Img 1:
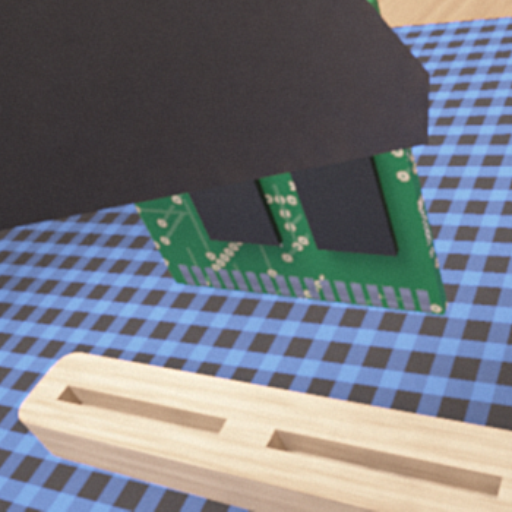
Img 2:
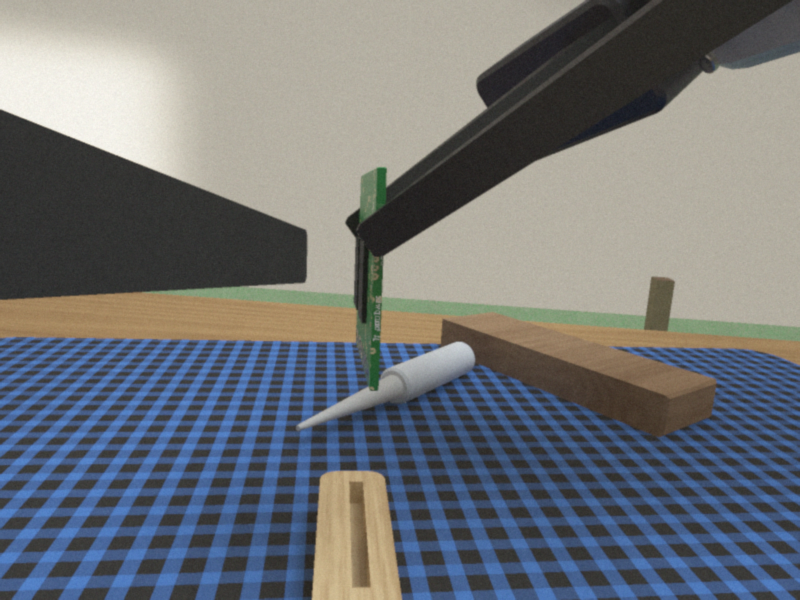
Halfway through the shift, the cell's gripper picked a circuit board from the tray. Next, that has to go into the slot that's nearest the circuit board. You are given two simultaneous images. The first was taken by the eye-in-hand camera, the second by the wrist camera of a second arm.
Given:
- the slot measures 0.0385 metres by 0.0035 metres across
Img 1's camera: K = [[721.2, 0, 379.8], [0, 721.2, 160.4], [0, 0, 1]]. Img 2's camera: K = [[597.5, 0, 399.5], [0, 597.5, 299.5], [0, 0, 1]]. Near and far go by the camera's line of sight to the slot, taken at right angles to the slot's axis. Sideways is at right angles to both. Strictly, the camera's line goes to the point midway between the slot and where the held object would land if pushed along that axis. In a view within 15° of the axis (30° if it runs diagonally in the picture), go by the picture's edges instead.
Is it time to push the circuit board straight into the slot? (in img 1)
Not yet. Tilt the circuit board's top 2° left, pivoting on its leading end. Twist it 2° clockwise, as seen from its top. Then guide it straight in.
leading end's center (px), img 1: (302, 294)
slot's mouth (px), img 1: (376, 461)
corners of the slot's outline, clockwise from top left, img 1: (275, 428), (502, 476), (497, 499), (265, 447)
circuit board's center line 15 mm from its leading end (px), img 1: (265, 201)
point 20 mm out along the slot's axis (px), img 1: (337, 378)
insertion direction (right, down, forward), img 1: [0.26, 0.79, 0.56]
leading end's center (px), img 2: (365, 363)
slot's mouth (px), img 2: (358, 526)
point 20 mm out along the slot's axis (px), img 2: (361, 441)
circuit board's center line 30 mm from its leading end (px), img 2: (370, 215)
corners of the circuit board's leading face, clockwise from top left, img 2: (355, 342), (362, 342), (378, 391), (369, 391)
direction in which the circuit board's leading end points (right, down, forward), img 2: [-0.04, 0.99, 0.16]
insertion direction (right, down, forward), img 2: [-0.05, 0.98, 0.21]
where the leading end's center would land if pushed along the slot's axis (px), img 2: (358, 524)
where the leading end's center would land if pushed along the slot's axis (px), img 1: (380, 462)
